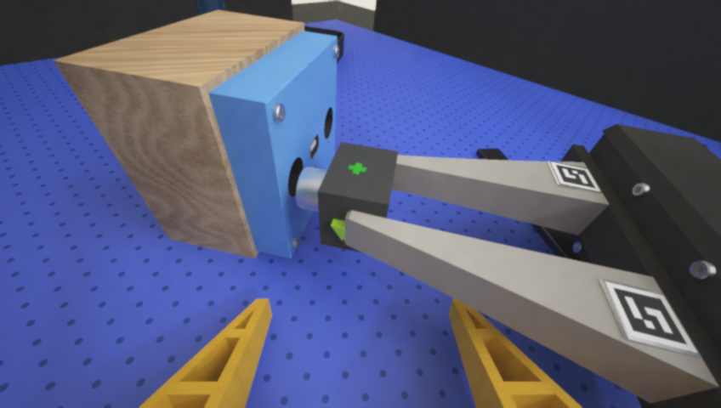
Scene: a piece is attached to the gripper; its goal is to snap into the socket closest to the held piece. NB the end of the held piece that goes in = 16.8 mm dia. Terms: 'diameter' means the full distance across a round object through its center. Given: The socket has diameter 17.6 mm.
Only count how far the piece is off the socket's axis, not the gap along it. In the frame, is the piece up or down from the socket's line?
It's down from the line in the frame.
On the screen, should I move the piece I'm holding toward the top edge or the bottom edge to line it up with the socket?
top
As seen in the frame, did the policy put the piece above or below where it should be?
Below
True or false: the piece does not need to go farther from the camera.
False
